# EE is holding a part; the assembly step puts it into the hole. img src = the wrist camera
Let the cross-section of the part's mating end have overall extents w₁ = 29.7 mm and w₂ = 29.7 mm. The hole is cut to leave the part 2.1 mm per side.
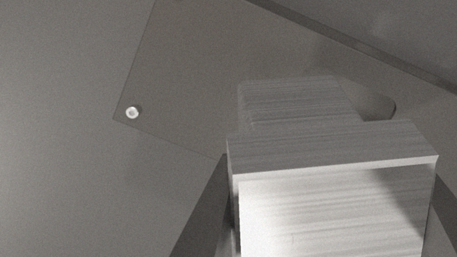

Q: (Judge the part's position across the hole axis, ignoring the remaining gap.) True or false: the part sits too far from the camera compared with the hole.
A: False
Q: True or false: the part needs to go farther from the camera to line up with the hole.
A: True
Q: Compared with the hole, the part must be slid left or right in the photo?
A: Right
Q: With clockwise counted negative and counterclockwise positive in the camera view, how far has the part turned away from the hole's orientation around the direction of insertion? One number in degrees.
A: +24°
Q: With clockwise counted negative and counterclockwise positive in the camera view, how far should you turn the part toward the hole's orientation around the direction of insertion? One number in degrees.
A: -24°
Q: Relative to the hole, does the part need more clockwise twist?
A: Yes.
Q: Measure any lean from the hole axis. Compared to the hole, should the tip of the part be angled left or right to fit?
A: Right.
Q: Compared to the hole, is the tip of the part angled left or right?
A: Left.
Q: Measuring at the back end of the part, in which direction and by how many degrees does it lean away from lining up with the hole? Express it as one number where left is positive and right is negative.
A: -10°
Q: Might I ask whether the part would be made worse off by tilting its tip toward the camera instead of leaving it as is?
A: Yes
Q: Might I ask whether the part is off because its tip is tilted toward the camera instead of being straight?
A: Yes
